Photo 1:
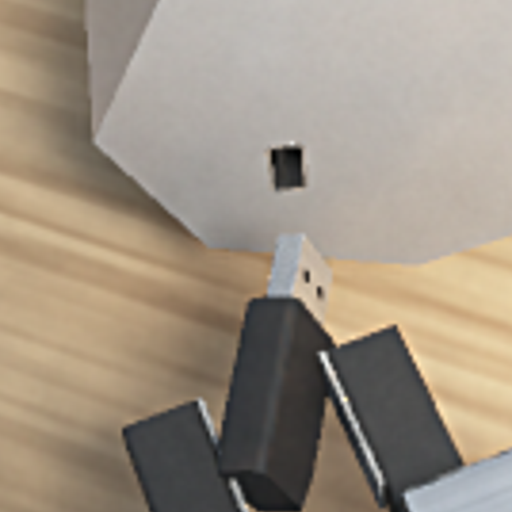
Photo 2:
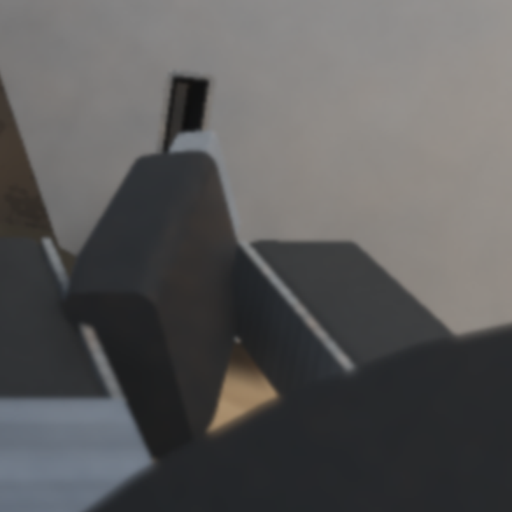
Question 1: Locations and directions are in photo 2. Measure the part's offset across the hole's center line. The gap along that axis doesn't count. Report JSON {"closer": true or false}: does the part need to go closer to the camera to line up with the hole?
{"closer": true}
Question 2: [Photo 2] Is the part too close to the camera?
No.
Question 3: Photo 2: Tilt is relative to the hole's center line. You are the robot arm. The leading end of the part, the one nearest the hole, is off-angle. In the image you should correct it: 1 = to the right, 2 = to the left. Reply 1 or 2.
2
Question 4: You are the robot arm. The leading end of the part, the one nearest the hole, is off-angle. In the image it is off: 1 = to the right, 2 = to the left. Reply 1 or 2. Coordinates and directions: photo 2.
1
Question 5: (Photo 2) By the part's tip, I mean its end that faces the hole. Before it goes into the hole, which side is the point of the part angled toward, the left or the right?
It's angled toward the right.
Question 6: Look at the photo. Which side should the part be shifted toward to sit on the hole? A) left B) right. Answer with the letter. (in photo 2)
A
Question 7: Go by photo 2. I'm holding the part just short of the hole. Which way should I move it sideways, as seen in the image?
Left.
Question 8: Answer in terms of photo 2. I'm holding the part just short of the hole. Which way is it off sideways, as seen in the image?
Right.
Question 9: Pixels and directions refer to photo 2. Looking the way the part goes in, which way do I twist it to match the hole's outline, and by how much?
Clockwise, 21.3°
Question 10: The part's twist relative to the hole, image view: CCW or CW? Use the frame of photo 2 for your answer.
CCW
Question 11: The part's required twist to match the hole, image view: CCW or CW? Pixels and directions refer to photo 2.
CW
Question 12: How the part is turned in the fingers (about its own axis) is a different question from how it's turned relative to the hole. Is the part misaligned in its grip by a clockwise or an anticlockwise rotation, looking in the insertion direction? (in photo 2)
Anticlockwise
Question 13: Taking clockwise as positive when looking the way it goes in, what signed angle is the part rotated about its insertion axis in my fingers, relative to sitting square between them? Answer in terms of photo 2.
-21.8°
